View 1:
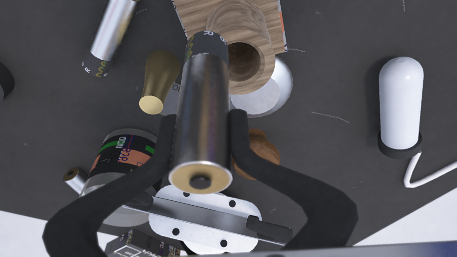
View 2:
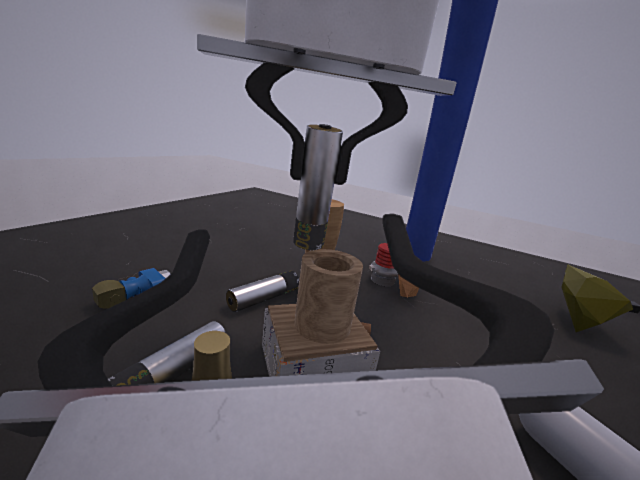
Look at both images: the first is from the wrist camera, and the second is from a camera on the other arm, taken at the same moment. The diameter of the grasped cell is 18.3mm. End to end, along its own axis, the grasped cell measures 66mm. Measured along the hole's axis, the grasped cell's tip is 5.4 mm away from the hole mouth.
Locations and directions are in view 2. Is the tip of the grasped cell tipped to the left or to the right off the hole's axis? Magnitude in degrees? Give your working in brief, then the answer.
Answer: Tip at [308, 242]
50 mm back along its center line: [320, 158]
If it were straight, that would be at [319, 156]
The difference has a component of 1.8 px to the right
At about 1.9 px/mm, that's 1.8 / 1.9 = 0.9 mm
Its tail end leans asin(0.9 / 50) = 1° that way, so its tip points to the left
So: Left, 1°

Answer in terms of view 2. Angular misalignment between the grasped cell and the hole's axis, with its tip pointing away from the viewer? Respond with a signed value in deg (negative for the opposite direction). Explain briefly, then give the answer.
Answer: If it were straight, the grasped cell would be seen about 69° from end-on
It's seen about 62° from end-on
Its tail end leans 69 - 62 = 7° toward the viewer, so its tip points away from the viewer
So: 7

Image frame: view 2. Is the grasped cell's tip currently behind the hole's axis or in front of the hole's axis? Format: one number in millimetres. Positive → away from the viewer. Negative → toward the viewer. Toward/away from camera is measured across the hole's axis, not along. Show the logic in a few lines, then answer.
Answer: View 2: tip at [308, 242], hole at [332, 261]
View 1: tip at [207, 49], hole at [238, 65]
Let g be the gap along the axis, d the offset away from view 2's camera, and s the offset to the right in view 2
s ≈ -15.3 mm
In view 2 it looks 8.3 mm out along the axis: 0.92 g + 0.4 d + 0.02 s = 8.3
In view 1 it looks -7.9 mm out along the axis: 0.49 g - 0.85 d + 0.17 s = -7.9
Solving: g = 5.3 mm, d = 9.3 mm
So: 9.3

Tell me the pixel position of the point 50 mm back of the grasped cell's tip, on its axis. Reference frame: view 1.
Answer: [202, 139]

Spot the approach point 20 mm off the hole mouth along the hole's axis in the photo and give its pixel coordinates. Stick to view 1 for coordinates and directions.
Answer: [240, 88]

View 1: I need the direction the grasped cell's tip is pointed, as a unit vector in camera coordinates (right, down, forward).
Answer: [-0.02, -0.76, 0.65]

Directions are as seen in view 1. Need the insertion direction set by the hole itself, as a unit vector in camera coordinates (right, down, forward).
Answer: [-0.01, -0.67, 0.74]

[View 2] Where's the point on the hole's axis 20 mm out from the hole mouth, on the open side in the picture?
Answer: [337, 227]

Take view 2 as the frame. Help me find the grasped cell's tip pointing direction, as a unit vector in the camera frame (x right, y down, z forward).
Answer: [-0.14, 0.88, 0.46]

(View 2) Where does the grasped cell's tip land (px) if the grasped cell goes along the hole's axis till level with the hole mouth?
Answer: [307, 251]

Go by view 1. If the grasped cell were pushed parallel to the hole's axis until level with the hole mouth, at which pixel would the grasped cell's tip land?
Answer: [207, 43]

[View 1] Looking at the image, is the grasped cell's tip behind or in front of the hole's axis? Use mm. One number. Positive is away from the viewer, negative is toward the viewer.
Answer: -10.7

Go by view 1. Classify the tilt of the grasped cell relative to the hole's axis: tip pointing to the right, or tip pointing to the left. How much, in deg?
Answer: 0°

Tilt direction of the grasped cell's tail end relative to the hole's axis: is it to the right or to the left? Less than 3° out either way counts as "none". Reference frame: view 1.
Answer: none
